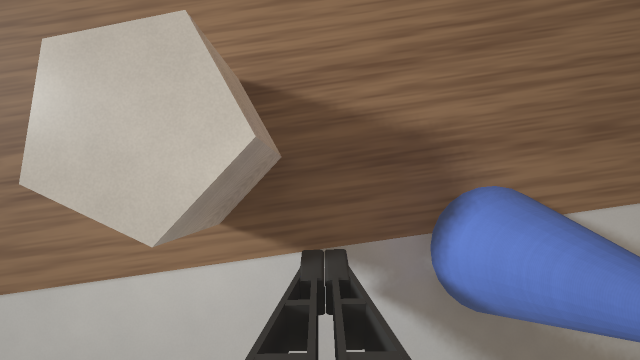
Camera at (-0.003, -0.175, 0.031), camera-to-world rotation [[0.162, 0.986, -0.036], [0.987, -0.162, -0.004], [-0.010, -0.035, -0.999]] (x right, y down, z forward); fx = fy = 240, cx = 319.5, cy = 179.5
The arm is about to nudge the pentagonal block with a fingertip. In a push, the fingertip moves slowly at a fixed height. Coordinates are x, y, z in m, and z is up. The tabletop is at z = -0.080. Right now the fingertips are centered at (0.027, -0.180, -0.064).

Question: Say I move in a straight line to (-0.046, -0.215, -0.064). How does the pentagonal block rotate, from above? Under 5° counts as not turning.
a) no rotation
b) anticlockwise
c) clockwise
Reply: b
